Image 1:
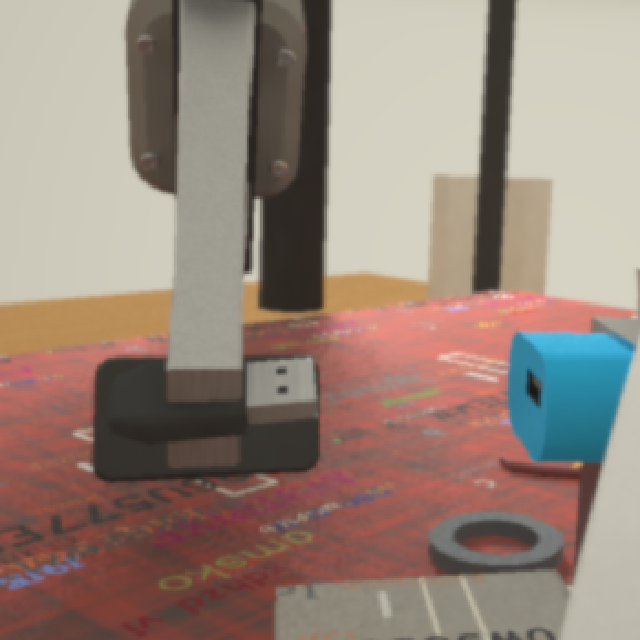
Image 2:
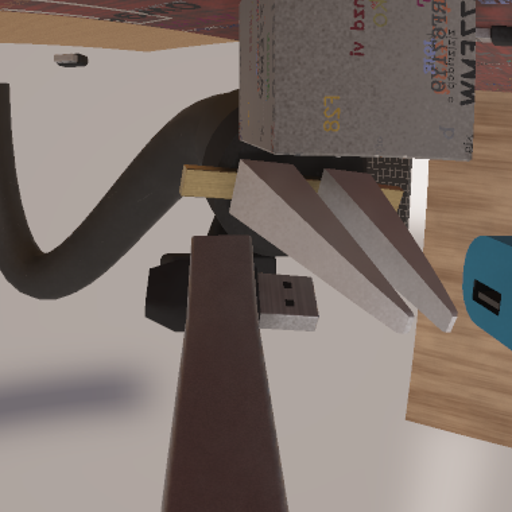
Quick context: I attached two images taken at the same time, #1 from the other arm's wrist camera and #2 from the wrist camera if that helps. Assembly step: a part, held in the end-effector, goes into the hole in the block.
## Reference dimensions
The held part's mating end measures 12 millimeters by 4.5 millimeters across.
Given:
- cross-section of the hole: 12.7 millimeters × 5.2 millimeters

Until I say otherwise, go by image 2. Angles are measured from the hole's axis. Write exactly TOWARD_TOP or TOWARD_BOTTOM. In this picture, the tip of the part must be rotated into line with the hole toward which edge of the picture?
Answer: TOWARD_TOP
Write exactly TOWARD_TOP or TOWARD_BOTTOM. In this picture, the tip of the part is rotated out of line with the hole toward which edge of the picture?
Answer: TOWARD_BOTTOM
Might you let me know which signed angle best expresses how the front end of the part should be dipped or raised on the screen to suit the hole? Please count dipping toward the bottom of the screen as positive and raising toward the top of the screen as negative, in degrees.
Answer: -6°
